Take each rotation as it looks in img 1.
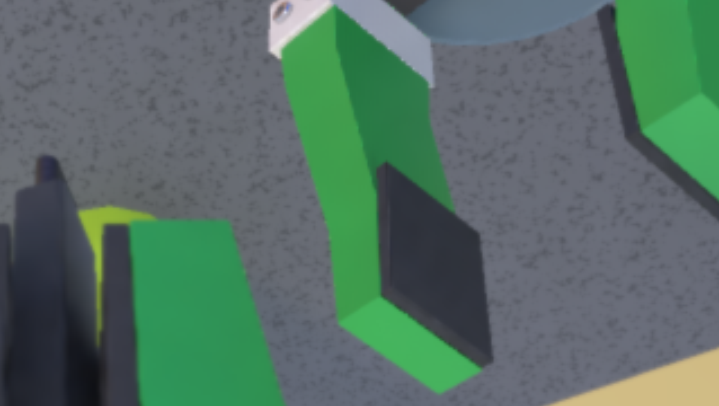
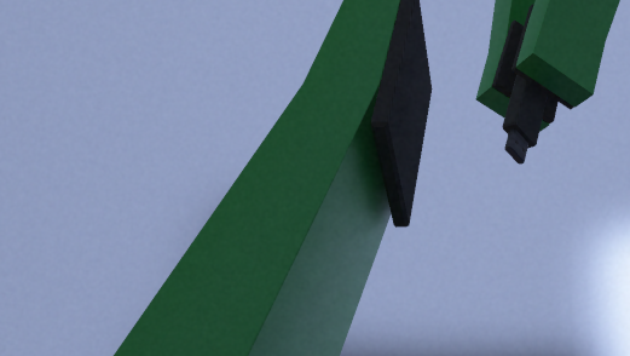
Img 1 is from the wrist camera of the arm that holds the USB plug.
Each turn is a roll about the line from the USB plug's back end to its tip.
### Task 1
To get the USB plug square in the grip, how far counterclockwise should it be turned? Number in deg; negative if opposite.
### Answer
-18.8
